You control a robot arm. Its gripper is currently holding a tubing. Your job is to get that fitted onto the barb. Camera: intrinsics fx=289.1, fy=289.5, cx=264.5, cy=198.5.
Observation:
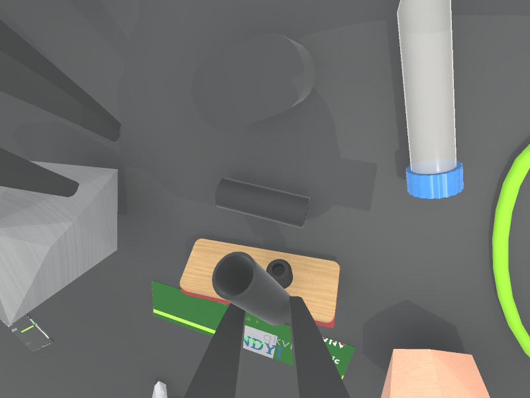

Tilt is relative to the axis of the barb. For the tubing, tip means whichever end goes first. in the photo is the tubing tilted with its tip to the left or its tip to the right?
right

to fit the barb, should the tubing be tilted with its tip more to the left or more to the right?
left

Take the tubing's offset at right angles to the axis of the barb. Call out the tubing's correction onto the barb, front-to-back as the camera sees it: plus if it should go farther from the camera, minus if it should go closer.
+19 mm

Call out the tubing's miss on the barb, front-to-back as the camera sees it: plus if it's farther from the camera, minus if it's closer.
-19 mm

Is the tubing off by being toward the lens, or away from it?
Toward the lens, 19 mm.

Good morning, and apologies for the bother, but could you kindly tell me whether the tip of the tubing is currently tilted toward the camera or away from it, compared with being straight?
Toward
